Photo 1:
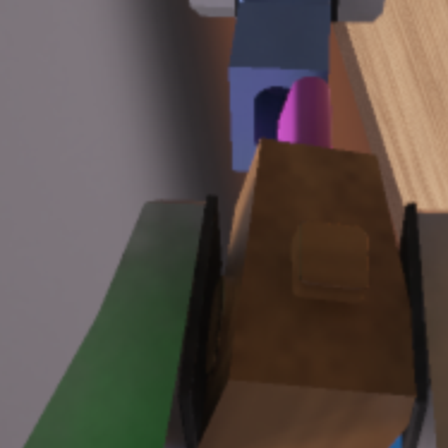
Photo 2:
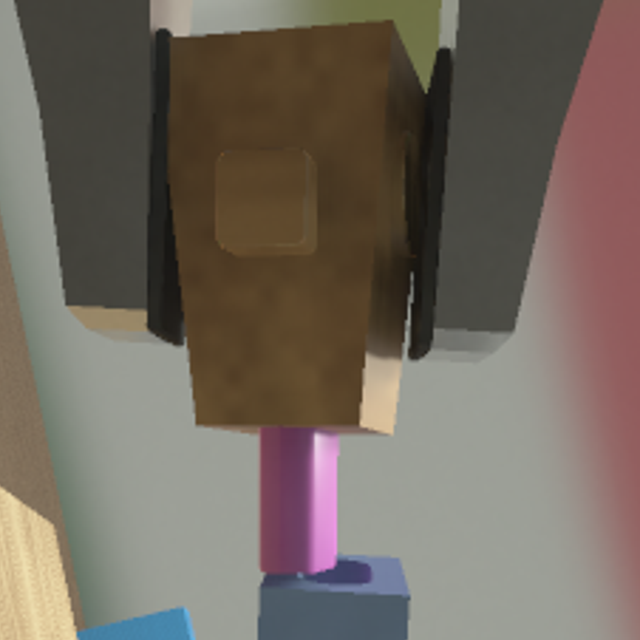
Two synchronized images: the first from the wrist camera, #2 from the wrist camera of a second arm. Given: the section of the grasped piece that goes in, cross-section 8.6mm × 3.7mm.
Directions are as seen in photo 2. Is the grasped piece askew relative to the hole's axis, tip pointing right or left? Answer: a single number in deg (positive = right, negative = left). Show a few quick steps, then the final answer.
Tip at (298, 569)
30 mm back along its center line: (303, 84)
If it were straight, that would be at (324, 70)
The difference has a component of 21.0 px left
At about 16.57 px/mm, that's 21.0 / 16.57 = 1.3 mm
Its back end leans asin(1.3 / 30) = 2° that way, so its tip points right
Answer: +2
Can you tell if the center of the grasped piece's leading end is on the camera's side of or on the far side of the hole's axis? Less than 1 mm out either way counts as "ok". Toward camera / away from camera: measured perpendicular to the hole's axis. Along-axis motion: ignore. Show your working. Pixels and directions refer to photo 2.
Photo 2: tip at (298, 569), hole at (336, 571)
Photo 1: tip at (304, 104), hole at (278, 123)
Let g be the gap along the axis, d the offset away from photo 2's camera, and s the offset to the right in photo 2
s ≈ -2.5 mm
In photo 2 it looks 0.0 mm out along the axis: 0.98 g + 0.18 d = 0.0
In photo 1 it looks -1.9 mm out along the axis: 0.71 g + 0.7 d + 0.05 s = -1.9
Solving: g = 0.6 mm, d = -3.1 mm
Answer: Camera's side
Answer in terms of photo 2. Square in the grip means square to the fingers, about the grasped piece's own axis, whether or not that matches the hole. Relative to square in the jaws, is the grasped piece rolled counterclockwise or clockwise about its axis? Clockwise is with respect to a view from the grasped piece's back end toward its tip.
Clockwise
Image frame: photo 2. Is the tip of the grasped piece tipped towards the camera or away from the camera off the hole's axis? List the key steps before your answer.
If it were straight, the grasped piece would be seen about 80° from end-on
It's seen about 86° from end-on
Its back end leans 86 - 80 = 6° away from the camera, so its tip points towards the camera
Answer: Towards
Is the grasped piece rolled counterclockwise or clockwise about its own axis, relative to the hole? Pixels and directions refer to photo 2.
Clockwise
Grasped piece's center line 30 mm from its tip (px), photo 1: (305, 424)
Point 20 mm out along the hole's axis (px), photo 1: (263, 300)
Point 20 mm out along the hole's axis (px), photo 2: (354, 263)
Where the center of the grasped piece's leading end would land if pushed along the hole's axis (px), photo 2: (298, 577)
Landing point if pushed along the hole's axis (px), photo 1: (304, 100)
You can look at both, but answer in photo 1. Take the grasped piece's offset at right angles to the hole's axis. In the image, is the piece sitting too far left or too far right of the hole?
Right
